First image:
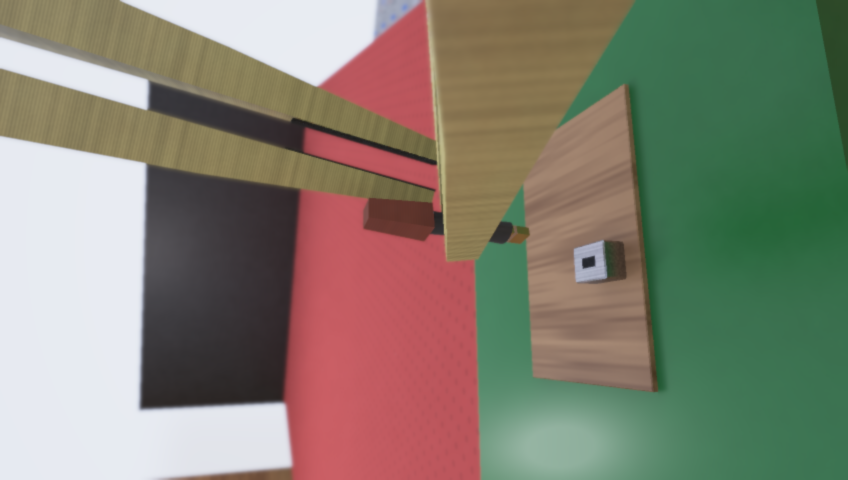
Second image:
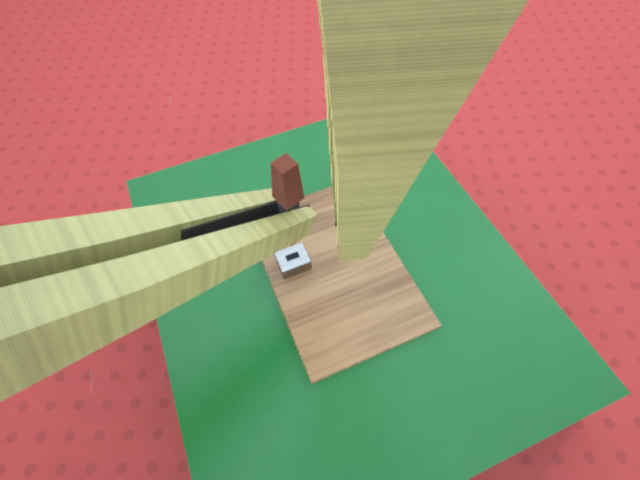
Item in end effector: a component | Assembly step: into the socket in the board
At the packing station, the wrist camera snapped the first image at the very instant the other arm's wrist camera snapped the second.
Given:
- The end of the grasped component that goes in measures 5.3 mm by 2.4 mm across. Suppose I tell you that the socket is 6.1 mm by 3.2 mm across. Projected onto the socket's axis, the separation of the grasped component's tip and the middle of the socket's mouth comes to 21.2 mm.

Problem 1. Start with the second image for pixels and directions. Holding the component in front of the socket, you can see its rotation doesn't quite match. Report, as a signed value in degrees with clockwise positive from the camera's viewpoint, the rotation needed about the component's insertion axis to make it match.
+17 degrees

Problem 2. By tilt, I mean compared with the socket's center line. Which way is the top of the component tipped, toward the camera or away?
toward

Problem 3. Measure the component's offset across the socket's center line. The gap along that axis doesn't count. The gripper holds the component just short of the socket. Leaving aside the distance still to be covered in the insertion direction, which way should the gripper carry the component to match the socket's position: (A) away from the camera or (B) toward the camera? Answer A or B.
A
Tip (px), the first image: [524, 235]
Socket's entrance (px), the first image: [588, 262]
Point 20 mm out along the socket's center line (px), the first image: [529, 259]
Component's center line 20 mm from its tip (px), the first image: [460, 226]
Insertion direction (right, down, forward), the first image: [0.94, 0.06, 0.33]
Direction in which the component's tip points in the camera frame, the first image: [0.94, 0.12, 0.32]
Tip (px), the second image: [293, 241]
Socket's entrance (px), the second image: [292, 256]
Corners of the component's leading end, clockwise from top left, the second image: [286, 243], [297, 235], [300, 239], [290, 247]
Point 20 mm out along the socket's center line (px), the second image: [288, 230]
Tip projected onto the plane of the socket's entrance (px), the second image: [297, 268]
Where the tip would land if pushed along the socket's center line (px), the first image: [587, 240]

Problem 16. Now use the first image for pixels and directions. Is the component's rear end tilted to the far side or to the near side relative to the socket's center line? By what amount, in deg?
1° to the far side

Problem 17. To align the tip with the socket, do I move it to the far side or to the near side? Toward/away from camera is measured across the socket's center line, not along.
Near side
